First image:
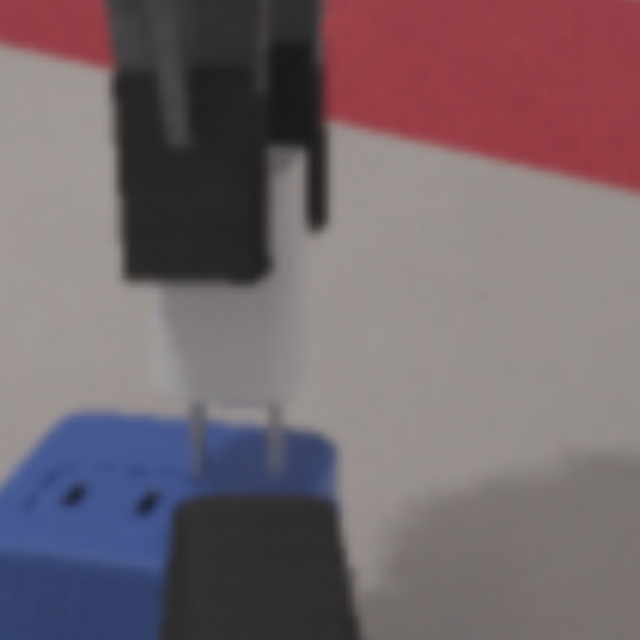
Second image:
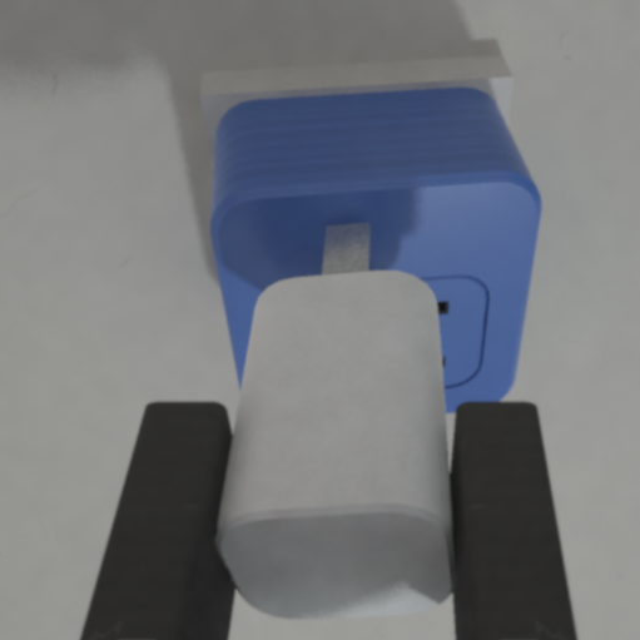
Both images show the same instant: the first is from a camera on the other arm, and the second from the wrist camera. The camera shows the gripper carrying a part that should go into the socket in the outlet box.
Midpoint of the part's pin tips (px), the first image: (239, 474)
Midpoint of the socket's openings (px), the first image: (111, 498)
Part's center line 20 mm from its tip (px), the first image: (234, 357)
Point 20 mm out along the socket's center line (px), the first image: (101, 387)
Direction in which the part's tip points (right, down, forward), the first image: [0.08, 0.96, 0.27]
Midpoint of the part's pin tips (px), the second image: (354, 260)
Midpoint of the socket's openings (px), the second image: (424, 337)
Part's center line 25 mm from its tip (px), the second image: (348, 382)
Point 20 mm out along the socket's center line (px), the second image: (445, 427)
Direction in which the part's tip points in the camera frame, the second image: [0.00, -0.71, 0.71]
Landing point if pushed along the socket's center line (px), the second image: (354, 257)
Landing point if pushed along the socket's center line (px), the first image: (239, 477)
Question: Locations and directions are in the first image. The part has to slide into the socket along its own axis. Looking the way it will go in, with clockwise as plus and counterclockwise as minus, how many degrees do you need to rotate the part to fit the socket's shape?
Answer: +6°
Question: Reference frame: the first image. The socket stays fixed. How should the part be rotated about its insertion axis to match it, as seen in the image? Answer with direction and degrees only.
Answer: clockwise 6 degrees
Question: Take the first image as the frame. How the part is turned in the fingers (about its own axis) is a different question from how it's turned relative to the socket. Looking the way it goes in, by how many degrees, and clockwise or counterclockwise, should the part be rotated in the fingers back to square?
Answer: It should be rotated 6° clockwise back to square.
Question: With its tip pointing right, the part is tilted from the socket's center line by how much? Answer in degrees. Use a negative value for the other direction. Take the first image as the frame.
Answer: -1
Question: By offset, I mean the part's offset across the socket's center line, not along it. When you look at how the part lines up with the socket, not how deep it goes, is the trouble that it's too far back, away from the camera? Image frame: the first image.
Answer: Yes
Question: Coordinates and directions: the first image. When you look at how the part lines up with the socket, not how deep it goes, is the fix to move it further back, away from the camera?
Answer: No
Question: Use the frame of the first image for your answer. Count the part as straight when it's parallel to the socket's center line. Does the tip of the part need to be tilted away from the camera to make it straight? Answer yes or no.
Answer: yes
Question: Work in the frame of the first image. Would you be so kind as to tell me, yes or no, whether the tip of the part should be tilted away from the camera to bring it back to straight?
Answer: Yes
